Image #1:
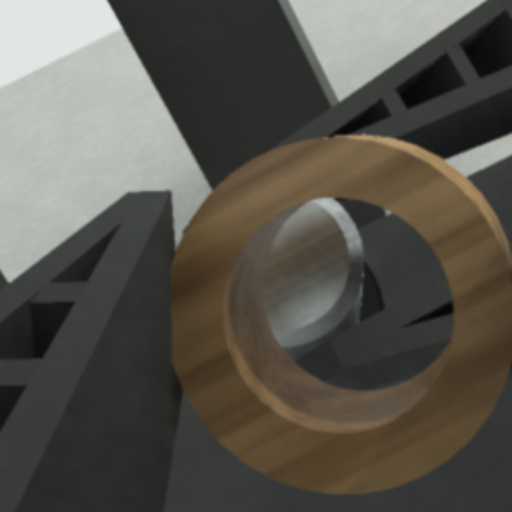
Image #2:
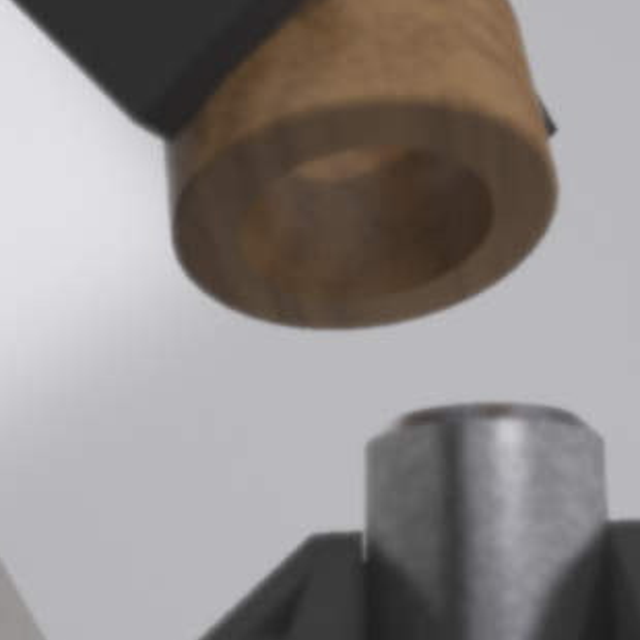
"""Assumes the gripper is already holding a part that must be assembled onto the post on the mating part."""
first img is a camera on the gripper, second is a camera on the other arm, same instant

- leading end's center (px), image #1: (361, 288)
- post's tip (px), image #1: (280, 260)
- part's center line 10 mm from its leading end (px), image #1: (342, 309)
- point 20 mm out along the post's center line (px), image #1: (264, 221)
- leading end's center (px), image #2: (368, 229)
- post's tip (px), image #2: (483, 426)
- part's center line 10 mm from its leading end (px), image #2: (346, 99)
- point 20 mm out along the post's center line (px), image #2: (473, 116)
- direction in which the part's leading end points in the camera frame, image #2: [0.16, 0.86, -0.49]
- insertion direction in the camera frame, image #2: [0.02, 0.96, -0.27]
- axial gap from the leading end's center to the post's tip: 11.1 mm
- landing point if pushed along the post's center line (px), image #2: (370, 413)
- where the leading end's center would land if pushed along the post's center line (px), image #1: (359, 303)
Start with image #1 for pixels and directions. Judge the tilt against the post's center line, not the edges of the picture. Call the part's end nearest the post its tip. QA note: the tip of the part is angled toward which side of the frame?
Right
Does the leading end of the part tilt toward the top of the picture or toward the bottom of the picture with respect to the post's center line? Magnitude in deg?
14° up
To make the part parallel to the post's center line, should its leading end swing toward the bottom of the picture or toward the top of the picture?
down
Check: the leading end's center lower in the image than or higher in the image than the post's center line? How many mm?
3.6 mm lower
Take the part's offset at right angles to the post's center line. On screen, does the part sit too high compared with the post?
No
